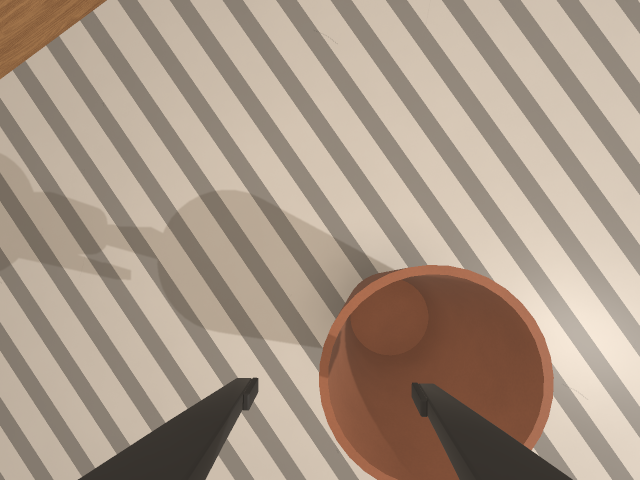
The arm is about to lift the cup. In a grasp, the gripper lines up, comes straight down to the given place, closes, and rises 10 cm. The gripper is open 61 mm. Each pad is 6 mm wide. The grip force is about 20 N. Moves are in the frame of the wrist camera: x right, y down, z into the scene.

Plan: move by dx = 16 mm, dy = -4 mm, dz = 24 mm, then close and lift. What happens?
It's held firmly, and lifts cleanly.
